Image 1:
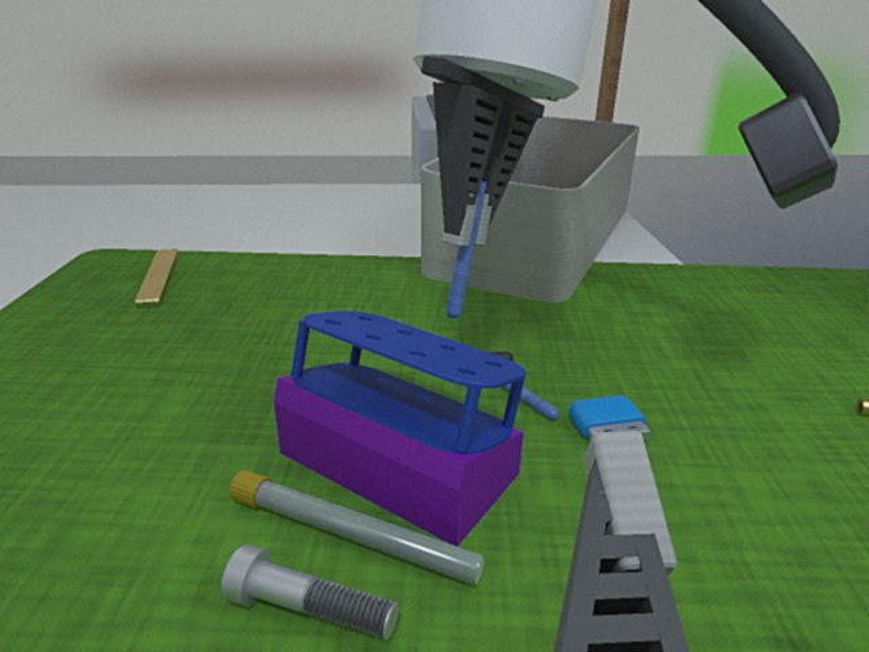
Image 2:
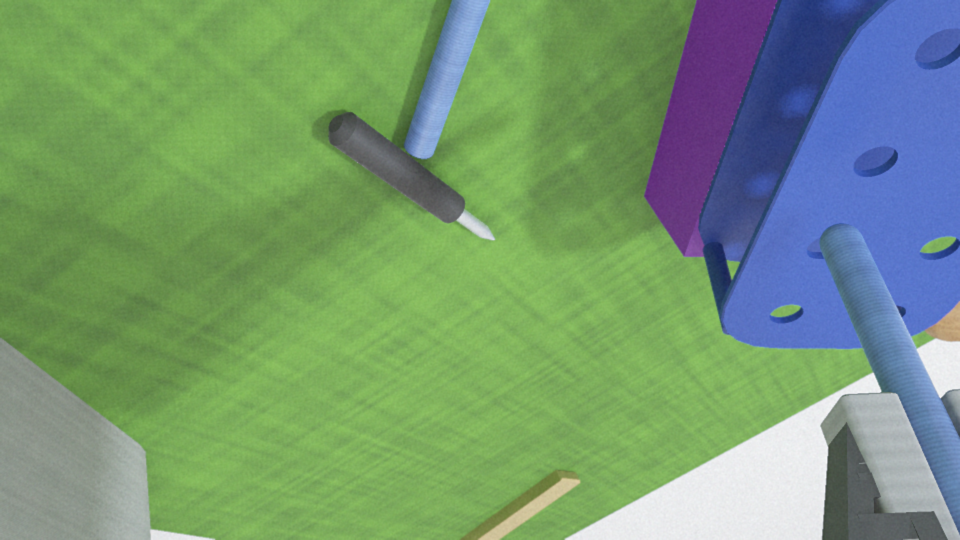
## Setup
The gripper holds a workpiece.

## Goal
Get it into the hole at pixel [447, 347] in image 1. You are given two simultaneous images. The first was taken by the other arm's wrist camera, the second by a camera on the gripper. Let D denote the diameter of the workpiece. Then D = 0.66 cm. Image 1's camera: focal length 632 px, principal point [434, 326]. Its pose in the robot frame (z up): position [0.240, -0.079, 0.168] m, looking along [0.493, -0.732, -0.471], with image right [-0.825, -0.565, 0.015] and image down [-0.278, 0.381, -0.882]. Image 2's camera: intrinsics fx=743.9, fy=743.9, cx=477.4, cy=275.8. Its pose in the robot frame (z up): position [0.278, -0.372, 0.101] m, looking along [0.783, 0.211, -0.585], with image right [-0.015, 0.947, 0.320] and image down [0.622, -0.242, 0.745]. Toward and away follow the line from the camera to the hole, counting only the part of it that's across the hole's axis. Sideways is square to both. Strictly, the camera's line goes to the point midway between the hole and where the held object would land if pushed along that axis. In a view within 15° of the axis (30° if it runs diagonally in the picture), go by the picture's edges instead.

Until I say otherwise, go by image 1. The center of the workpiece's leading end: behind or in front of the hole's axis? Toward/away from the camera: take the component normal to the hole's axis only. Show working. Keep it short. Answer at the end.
Image 1: leading end at [452, 318], hole at [447, 347]
Image 2: leading end at [834, 228], hole at [875, 162]
Let g be the gap along the axis, d the offset away from image 1's camera, and s the offset to the right in image 1
s ≈ -0.4 mm
In image 1 it looks 13.0 mm out along the axis: 0.97 g + 0.24 d = 13.0
In image 2 it looks -9.7 mm across the axis (right is positive): -0.98 d + 0.17 s = -9.7
Solving: g = 11.0 mm, d = 9.8 mm
Answer: behind
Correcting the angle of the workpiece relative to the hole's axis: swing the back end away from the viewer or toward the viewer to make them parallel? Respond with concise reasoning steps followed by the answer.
If it were straight, the workpiece would be seen about 79° from end-on
It's seen about 77° from end-on
Its back end leans 79 - 77 = 2° toward the viewer, so its leading end points away from the viewer
Answer: away
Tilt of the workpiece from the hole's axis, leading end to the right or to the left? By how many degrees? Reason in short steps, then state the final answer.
Leading end at [452, 318]
20 mm back along its center line: [461, 273]
If it were straight, that would be at [461, 273]
The difference has a component of 0.8 px to the left
At about 2.33 px/mm, that's 0.8 / 2.33 = 0.3 mm
Its back end leans asin(0.3 / 20) = 1° that way, so its leading end points to the right
Answer: 1° right
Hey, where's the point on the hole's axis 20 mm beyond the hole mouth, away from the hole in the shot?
[456, 302]
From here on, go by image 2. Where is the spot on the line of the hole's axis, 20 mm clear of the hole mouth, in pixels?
[918, 250]
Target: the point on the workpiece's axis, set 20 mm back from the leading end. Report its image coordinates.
[878, 326]
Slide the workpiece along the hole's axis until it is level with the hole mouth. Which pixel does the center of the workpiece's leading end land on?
[816, 182]
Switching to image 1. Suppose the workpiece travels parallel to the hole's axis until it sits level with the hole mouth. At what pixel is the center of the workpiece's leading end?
[447, 342]
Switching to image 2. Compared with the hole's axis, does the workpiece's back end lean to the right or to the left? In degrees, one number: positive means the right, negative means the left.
+2
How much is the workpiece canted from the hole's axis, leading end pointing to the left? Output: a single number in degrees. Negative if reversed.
+2
